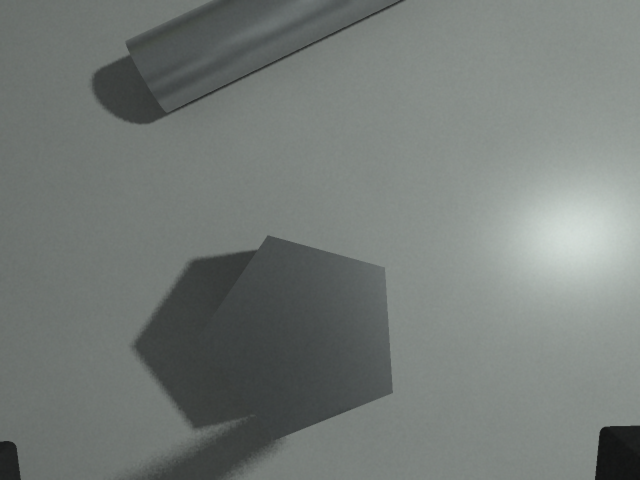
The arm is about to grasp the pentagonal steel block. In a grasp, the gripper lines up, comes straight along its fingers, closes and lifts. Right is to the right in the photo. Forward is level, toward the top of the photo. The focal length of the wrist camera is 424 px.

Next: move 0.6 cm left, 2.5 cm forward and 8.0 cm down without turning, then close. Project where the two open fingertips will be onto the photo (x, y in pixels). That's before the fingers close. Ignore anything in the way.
(153, 312) and (438, 307)

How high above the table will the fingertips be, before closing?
1.2 cm

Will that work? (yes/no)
yes

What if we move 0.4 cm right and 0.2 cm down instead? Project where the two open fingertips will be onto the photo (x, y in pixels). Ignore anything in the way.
(49, 466) and (608, 451)

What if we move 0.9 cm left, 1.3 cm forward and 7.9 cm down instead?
(142, 343) and (431, 338)

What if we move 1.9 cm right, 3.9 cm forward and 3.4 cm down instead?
(185, 269) and (571, 263)

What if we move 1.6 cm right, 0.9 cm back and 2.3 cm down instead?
(150, 468) and (599, 457)

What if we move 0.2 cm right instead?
(30, 471) and (603, 456)

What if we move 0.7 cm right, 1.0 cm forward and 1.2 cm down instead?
(93, 397) and (584, 386)

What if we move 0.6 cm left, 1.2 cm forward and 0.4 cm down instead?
(5, 401) and (548, 388)
